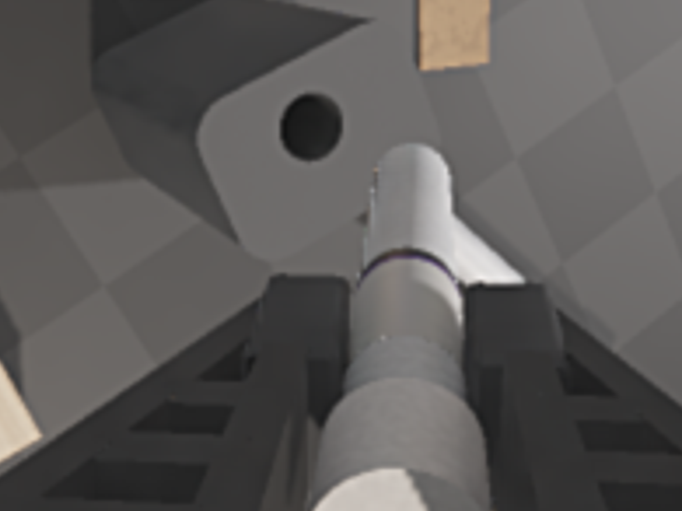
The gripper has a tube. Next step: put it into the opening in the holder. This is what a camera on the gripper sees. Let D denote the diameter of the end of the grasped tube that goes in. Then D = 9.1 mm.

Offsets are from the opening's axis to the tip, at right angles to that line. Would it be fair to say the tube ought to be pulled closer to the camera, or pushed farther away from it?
pushed
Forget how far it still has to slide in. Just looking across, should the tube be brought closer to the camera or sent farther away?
farther away
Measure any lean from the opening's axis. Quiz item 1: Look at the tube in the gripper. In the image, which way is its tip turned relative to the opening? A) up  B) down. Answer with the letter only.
A
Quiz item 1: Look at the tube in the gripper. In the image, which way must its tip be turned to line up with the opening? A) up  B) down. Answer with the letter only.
B
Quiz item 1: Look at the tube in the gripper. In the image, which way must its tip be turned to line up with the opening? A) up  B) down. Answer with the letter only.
B
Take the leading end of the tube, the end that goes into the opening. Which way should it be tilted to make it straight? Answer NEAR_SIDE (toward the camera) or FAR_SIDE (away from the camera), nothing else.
NEAR_SIDE
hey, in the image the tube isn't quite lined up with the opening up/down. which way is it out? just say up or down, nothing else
down
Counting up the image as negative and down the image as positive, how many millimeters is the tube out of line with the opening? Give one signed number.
+1.2 mm
